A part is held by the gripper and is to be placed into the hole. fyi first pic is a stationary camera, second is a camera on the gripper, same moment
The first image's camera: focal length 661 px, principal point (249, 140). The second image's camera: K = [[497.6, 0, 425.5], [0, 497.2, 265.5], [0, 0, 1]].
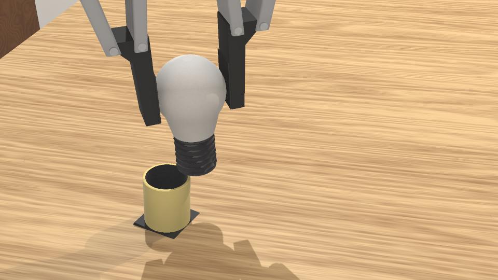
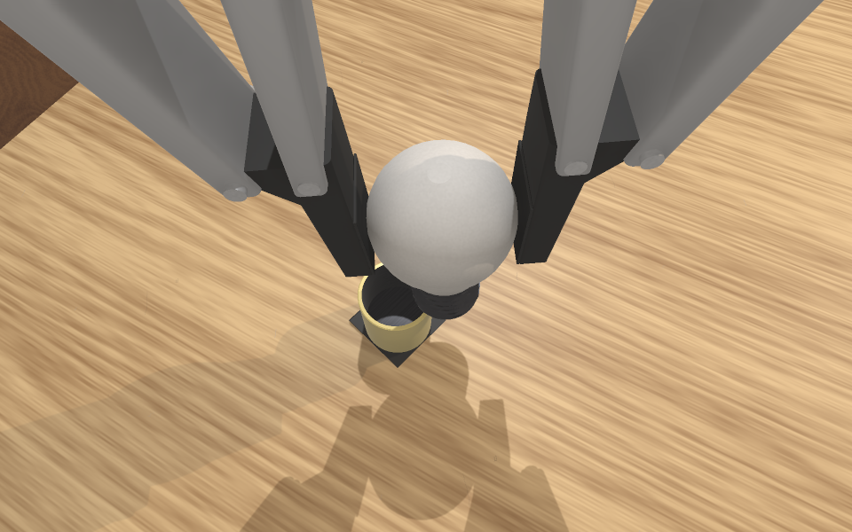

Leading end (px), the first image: (196, 165)
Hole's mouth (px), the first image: (166, 176)
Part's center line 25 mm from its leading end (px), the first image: (193, 131)
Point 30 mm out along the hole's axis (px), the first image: (165, 136)
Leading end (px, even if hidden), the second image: (445, 289)
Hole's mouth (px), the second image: (395, 293)
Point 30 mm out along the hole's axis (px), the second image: (392, 261)
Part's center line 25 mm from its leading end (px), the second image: (444, 260)
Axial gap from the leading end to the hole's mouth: 6.6 mm
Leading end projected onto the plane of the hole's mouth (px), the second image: (444, 295)
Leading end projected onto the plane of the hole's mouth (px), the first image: (196, 173)
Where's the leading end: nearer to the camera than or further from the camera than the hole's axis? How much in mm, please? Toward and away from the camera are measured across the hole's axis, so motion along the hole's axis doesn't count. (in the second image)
0.1 mm nearer
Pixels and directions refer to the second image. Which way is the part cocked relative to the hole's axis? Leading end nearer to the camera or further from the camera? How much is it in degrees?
1° nearer
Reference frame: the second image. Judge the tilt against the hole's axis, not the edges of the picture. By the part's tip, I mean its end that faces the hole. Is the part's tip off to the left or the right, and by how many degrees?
The right, 5°
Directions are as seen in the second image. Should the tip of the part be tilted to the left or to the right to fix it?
The tip should be tilted to the left.
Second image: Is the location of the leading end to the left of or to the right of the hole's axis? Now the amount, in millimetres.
19.2 mm right
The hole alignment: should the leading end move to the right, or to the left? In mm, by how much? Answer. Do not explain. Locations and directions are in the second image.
19.2 mm left
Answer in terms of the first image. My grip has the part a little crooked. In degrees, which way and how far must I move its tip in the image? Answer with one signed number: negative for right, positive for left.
5°
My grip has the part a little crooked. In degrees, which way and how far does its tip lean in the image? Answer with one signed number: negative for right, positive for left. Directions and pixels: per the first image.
-5°
